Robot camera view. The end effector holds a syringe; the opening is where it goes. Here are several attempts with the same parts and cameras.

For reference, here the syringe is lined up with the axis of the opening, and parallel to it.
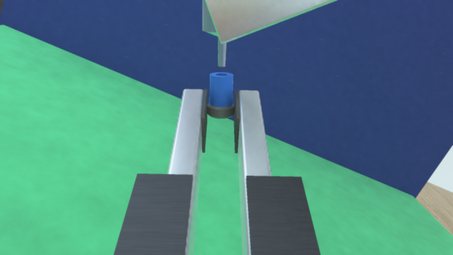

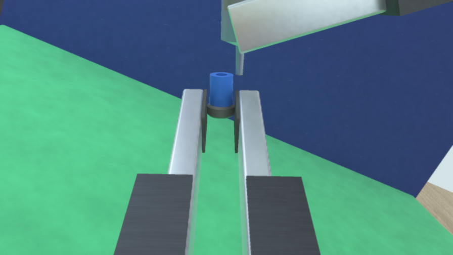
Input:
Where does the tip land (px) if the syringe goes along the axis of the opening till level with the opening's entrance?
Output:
x=239, y=74
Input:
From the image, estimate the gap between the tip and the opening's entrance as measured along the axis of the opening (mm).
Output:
0.2

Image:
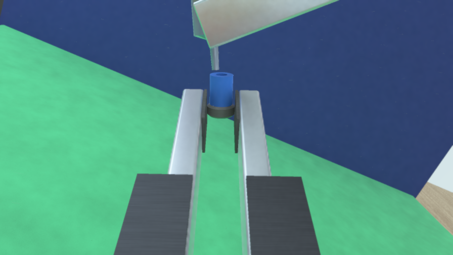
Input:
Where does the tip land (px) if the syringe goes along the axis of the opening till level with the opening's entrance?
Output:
x=215, y=74
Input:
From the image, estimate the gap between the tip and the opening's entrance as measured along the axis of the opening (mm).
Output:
2.5

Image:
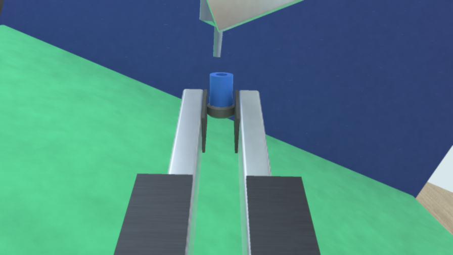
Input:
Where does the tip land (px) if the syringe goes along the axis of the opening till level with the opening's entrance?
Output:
x=216, y=73
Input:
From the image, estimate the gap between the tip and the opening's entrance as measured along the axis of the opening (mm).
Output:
9.8

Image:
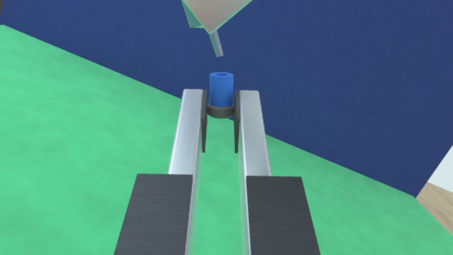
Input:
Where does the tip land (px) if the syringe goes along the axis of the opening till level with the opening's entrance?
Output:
x=219, y=75
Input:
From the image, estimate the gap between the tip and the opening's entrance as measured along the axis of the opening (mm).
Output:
10.7

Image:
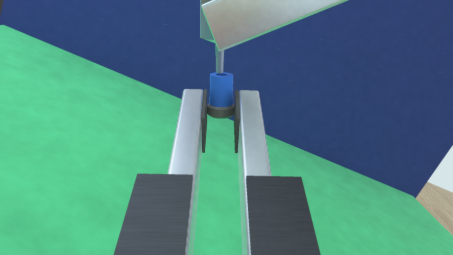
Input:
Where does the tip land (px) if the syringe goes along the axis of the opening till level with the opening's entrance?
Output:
x=219, y=74
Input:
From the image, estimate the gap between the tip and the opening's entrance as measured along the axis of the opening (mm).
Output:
1.2

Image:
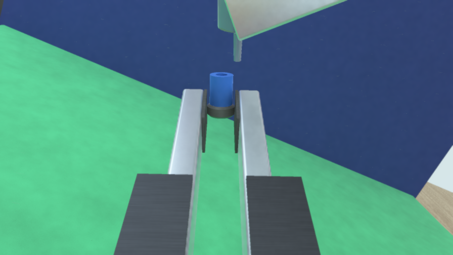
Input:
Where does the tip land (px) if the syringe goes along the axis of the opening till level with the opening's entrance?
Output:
x=236, y=75
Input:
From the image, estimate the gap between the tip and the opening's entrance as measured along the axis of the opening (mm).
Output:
8.2

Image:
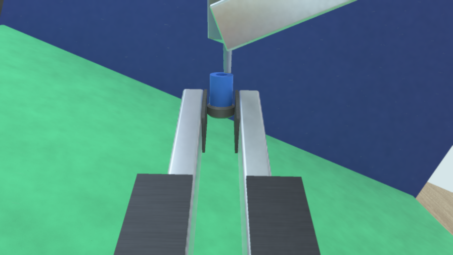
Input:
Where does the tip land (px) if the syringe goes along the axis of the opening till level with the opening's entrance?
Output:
x=227, y=74
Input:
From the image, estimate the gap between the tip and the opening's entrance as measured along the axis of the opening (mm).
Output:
1.3
